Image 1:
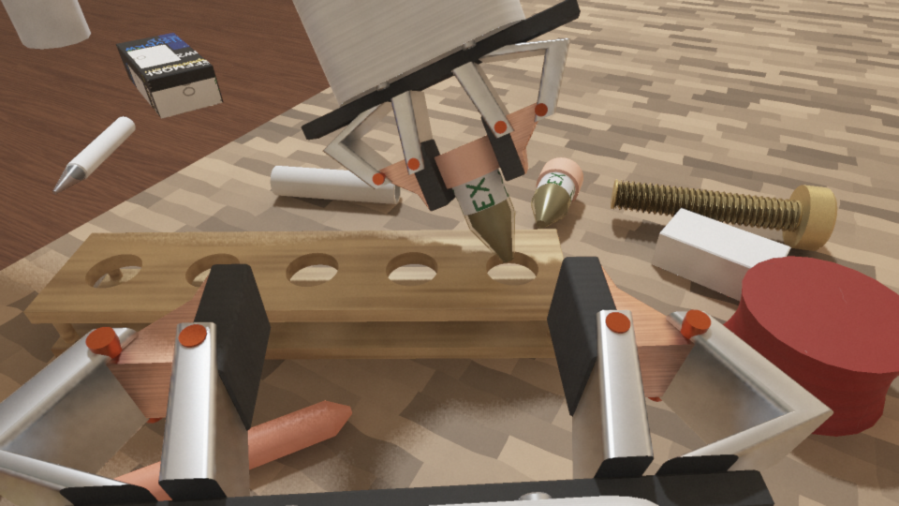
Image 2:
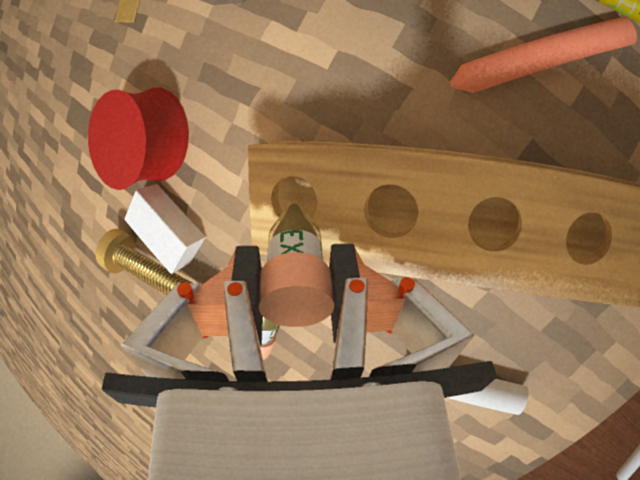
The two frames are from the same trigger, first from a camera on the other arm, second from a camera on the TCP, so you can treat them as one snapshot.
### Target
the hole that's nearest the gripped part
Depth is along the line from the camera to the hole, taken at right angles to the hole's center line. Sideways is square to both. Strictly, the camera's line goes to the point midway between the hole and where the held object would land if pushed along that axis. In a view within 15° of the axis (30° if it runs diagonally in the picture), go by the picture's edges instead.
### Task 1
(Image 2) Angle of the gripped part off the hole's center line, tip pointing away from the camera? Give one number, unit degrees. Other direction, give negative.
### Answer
7
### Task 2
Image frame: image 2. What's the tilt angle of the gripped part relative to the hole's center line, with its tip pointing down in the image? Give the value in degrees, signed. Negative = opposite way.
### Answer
-34
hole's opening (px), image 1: [512, 267]
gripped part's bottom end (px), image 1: [508, 260]
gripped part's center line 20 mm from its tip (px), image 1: [489, 213]
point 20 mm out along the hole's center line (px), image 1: [515, 226]
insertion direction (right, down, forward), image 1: [0.01, 0.78, 0.63]
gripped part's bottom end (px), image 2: [294, 206]
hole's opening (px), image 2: [293, 201]
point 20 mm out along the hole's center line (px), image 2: [270, 213]
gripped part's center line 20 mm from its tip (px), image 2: [294, 242]
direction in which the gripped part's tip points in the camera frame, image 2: [-0.07, -0.71, 0.70]
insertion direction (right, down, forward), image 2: [0.34, -0.32, 0.88]
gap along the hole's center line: 2.7 mm
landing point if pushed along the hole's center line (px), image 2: [296, 204]
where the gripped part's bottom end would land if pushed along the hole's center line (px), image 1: [508, 265]
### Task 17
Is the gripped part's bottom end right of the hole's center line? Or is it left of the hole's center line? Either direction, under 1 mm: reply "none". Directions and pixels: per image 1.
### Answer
left
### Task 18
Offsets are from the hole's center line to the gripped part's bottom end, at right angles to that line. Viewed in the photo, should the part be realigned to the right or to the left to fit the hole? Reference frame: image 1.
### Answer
Right
